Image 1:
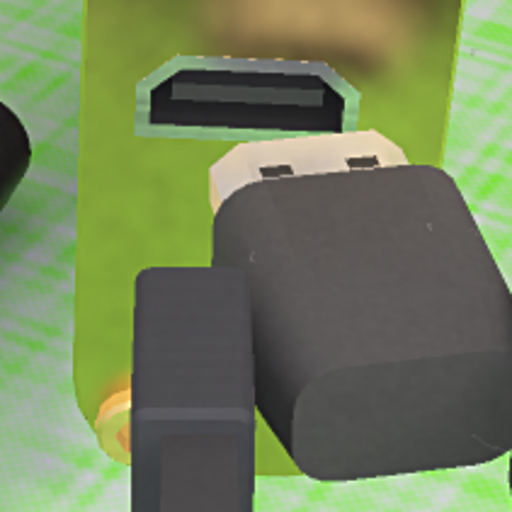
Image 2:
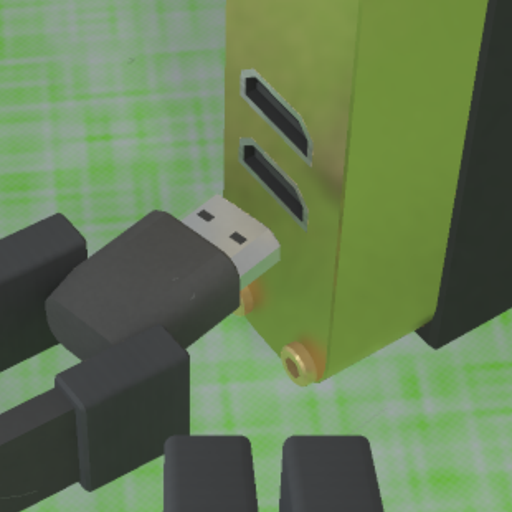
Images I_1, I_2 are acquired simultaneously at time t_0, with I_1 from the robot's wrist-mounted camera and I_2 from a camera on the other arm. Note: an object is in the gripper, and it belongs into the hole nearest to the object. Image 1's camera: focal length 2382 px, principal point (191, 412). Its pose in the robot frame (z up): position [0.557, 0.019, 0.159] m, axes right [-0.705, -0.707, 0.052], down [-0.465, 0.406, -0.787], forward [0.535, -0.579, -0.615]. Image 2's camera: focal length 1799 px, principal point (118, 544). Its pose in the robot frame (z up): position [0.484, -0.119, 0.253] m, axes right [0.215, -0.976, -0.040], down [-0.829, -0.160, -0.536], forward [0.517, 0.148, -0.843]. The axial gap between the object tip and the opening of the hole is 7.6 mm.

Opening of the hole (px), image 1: (247, 100)
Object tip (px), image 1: (305, 161)
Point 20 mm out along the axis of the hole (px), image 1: (252, 252)
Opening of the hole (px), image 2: (273, 178)
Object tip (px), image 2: (244, 221)
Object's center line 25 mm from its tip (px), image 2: (111, 323)
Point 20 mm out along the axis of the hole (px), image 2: (152, 240)
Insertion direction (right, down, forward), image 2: [0.84, -0.47, 0.26]
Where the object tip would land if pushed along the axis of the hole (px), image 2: (290, 198)
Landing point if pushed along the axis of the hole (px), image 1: (301, 106)

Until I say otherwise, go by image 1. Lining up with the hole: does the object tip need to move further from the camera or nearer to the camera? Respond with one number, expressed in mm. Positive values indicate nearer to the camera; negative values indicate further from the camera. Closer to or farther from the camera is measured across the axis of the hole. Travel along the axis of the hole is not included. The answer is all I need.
0.8

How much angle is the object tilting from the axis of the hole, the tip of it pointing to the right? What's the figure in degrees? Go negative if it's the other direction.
-11

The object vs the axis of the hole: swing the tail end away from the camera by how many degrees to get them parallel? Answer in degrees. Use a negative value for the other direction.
-1

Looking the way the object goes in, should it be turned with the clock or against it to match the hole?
With it
